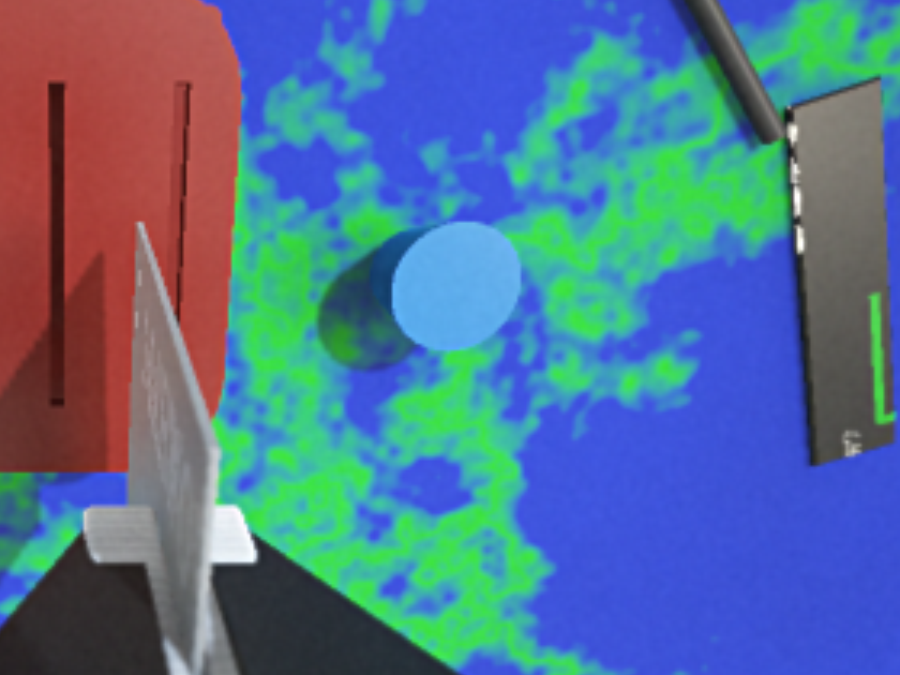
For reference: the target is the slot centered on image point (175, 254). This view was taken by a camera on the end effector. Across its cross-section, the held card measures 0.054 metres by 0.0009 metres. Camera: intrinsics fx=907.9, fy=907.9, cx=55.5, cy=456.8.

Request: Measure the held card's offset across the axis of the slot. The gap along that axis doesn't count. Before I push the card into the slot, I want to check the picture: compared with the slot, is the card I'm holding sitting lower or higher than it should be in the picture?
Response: lower
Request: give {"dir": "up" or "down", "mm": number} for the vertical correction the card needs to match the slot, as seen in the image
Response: {"dir": "up", "mm": 19.9}
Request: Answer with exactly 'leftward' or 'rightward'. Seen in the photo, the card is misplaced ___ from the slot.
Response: leftward
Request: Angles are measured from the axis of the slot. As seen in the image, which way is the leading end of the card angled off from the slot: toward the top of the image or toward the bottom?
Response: top
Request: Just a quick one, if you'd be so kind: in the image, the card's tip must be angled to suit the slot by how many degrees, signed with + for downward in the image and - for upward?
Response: +6°
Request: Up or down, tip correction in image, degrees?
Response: Down 6°
